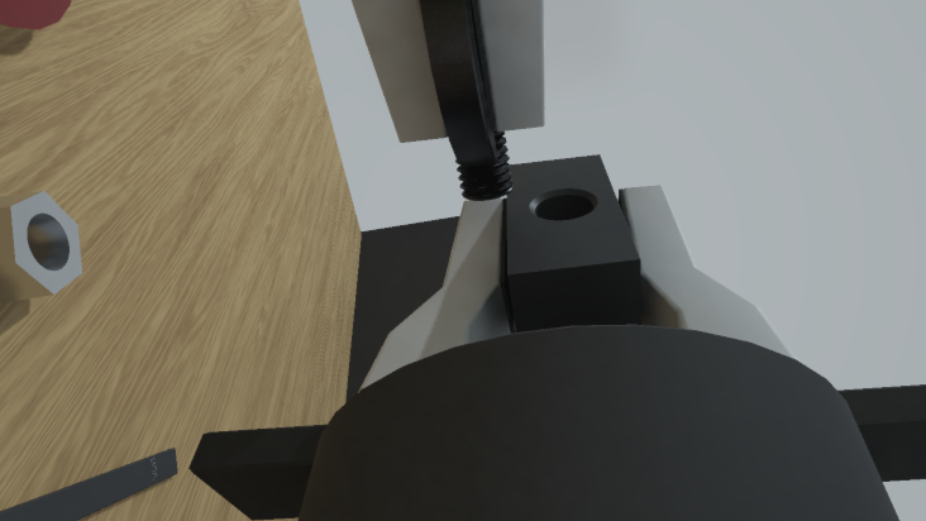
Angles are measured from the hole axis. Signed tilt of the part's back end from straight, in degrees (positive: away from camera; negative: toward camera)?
+7°
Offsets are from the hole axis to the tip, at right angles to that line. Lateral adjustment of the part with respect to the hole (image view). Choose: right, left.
Right
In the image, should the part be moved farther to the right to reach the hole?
Yes
